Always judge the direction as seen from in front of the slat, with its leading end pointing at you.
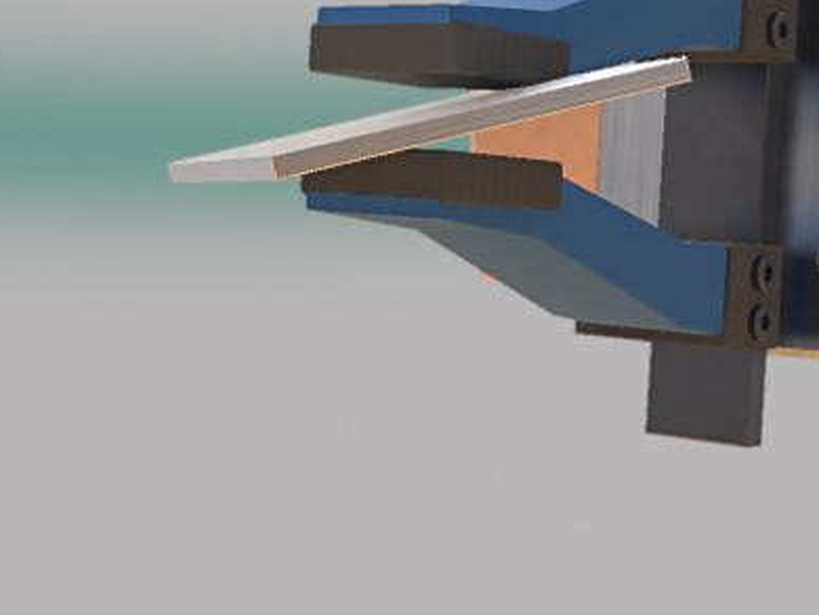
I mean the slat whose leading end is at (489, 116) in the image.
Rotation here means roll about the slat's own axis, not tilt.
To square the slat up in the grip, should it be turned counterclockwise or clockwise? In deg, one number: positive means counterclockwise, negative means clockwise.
-17
